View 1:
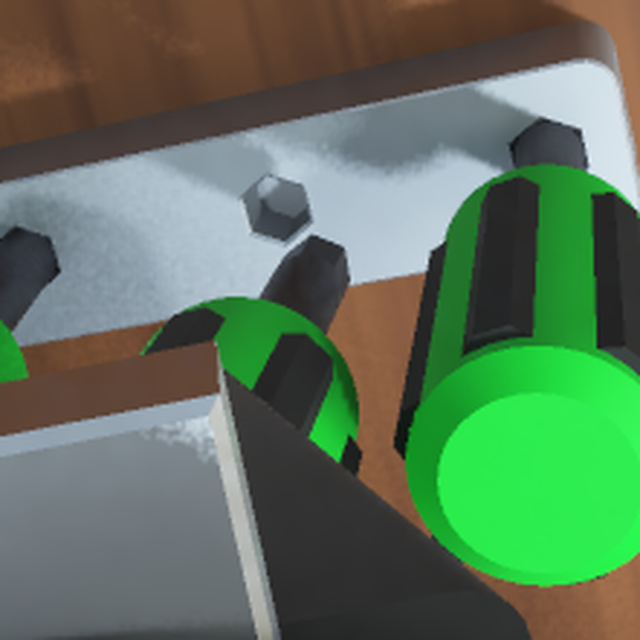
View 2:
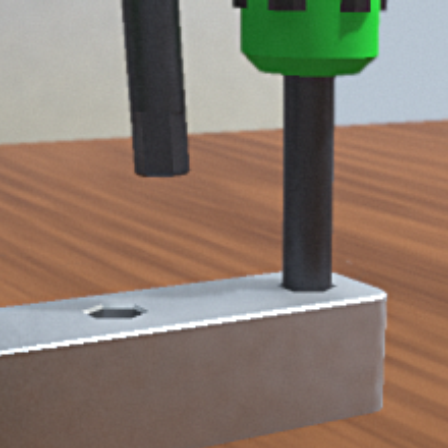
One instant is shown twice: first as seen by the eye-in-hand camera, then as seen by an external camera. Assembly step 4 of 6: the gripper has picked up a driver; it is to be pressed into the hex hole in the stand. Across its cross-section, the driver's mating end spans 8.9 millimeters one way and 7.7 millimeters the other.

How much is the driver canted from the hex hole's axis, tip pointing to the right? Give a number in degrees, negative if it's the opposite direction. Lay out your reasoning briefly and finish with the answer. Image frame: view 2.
Tip at (162, 175)
20 mm back along its center line: (153, 44)
If it were straight, that would be at (158, 44)
The difference has a component of 5.2 px to the left
At about 6.5 px/mm, that's 5.2 / 6.5 = 0.8 mm
Its tail end leans asin(0.8 / 20) = 2° that way, so its tip points to the right
Answer: 2

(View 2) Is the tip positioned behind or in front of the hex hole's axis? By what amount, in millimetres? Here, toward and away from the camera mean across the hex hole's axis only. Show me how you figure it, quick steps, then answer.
View 2: tip at (162, 175), hex hole at (115, 311)
View 1: tip at (318, 266), hex hole at (275, 210)
Let g be the gap along the axis, d the offset away from view 2's camera, and s the offset to the right in view 2
s ≈ 8.3 mm
In view 2 it looks 21.5 mm out along the axis: 0.97 g + 0.25 d = 21.5
In view 1 it looks 4.3 mm out along the axis: 0.36 g - 0.92 d - 0.18 s = 4.3
Solving: g = 21.6 mm, d = 2.2 mm
Answer: behind, 2.2 mm

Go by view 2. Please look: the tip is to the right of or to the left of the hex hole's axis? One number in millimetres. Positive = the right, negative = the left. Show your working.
Tip at (162, 175), hex hole at (115, 311)
Gap along the axis ≈ 21.7 mm
Pushed straight in, it lands at (166, 307)
Its miss has a component of 50.8 px to the right
Scale that way ≈ 6.09 px/mm
Offset = 50.8 / 6.09 = 8.3 mm
Answer: 8.3

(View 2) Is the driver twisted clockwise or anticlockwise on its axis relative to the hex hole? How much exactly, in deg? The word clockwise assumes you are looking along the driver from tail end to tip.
clockwise, 3°

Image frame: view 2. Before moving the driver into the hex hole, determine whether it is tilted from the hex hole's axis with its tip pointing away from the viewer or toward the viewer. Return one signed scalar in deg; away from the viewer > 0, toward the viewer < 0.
-4
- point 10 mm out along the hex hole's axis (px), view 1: (264, 235)
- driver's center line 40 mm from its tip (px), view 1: (262, 373)
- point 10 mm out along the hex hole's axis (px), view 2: (113, 250)
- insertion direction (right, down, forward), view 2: [-0.02, 0.92, 0.38]
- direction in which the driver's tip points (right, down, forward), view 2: [0.03, 0.95, 0.32]
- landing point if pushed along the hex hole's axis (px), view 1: (338, 209)

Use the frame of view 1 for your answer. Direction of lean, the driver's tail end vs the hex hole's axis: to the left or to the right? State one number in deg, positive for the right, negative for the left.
-3
